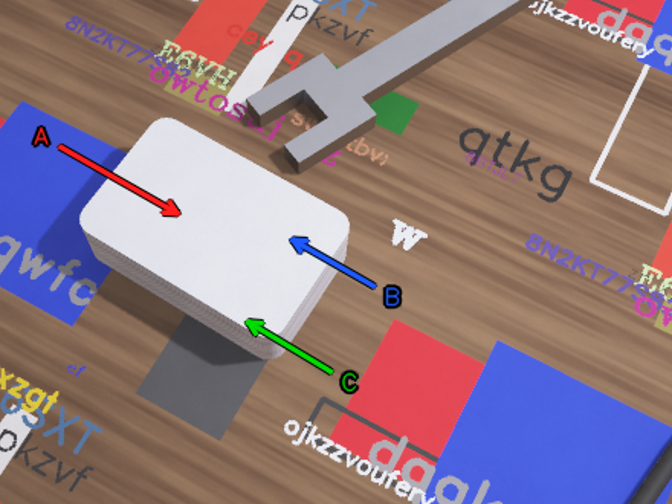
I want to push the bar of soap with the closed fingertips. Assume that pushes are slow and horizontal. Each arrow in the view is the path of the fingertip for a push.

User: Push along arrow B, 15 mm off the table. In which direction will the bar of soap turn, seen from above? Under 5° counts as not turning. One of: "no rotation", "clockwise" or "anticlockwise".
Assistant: anticlockwise
